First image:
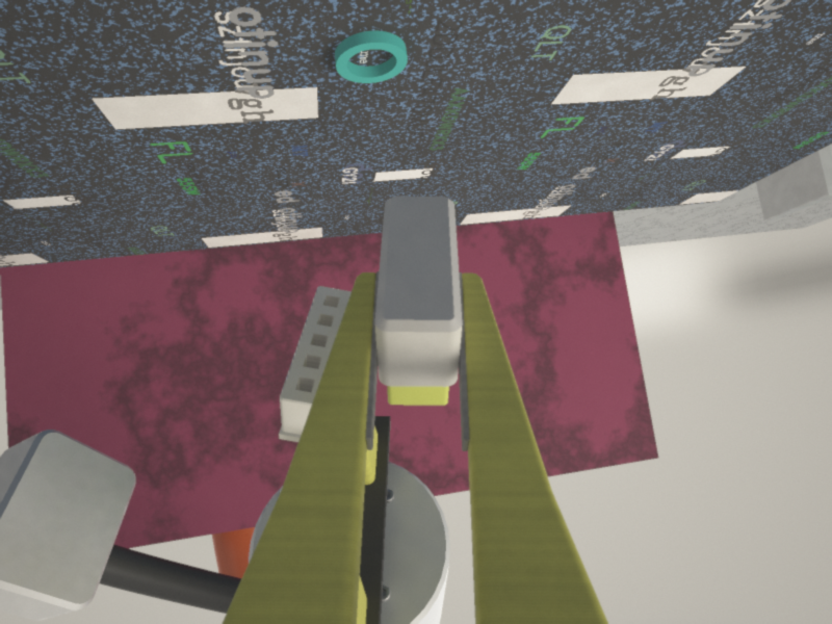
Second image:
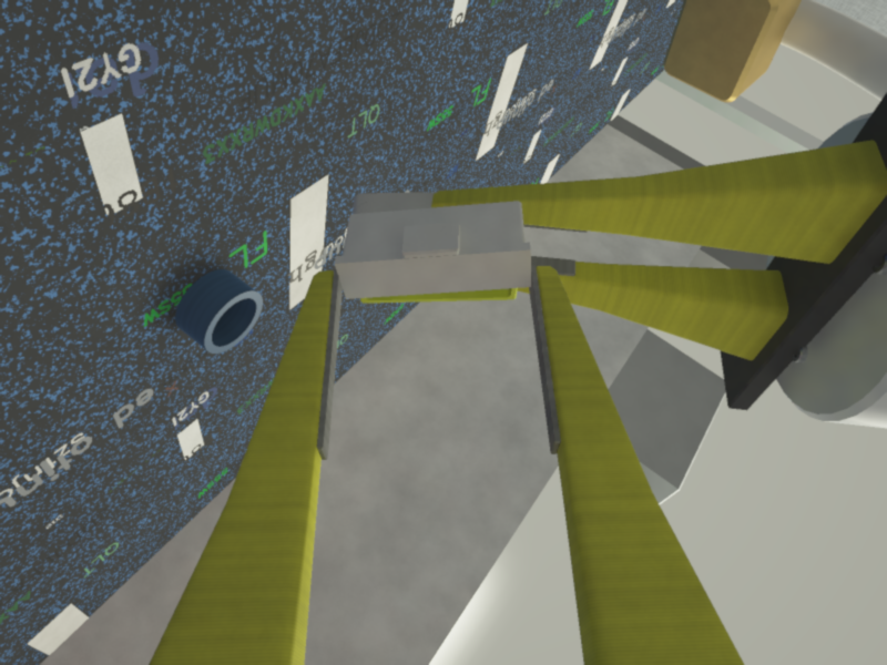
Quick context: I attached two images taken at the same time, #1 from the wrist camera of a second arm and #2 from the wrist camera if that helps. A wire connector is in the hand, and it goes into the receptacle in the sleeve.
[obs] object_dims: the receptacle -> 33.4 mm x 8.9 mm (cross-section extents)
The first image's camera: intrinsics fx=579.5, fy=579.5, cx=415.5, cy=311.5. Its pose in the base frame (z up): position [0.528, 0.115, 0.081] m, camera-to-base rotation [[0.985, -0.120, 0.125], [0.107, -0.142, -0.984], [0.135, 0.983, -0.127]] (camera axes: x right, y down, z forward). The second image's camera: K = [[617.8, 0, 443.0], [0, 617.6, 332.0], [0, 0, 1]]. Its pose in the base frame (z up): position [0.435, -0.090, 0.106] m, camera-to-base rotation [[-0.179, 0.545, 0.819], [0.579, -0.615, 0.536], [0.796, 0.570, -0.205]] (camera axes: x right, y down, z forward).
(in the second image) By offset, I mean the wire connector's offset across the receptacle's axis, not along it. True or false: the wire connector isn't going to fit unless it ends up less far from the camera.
False

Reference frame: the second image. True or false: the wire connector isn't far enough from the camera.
True

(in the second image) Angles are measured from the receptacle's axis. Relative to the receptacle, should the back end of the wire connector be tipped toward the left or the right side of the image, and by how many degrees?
Toward the right side, 2.6 degrees

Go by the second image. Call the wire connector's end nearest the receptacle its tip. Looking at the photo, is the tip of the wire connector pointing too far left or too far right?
It's pointing too far right.

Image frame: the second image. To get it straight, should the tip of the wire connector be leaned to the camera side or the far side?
Lean it 7.4° to the camera side.

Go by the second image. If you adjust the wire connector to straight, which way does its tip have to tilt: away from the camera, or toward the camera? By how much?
Toward the camera, 7.4 degrees

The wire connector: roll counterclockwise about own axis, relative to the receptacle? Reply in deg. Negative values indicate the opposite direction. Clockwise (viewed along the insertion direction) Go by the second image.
6.4

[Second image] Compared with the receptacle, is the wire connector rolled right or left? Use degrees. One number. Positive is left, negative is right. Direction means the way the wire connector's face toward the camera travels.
6.4

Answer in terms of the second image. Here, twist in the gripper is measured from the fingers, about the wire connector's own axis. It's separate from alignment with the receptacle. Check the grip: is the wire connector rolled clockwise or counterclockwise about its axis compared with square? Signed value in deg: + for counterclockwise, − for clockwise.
6.2
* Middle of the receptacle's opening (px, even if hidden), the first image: [418, 337]
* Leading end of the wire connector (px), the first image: [319, 340]
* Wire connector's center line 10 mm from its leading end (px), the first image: [318, 367]
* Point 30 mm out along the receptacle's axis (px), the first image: [417, 418]
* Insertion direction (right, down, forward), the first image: [0.00, -0.71, -0.70]
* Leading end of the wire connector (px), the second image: [436, 224]
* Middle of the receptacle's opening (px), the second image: [438, 287]
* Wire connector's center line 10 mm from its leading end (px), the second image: [434, 259]
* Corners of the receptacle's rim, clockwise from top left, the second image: [361, 276], [514, 273], [510, 297], [366, 300]
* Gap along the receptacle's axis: 1.2 mm
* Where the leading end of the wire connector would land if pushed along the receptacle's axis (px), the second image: [436, 219]
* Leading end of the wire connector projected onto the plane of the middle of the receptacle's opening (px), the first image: [318, 336]

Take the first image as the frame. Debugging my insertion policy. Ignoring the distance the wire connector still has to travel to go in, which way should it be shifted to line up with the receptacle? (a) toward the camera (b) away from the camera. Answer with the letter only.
a

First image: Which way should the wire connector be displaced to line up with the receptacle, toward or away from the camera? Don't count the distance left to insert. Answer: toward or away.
toward

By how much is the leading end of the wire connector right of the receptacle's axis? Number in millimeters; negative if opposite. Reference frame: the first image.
-21.4

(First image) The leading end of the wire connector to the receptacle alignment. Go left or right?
Right

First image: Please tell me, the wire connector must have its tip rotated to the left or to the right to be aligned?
To the left.
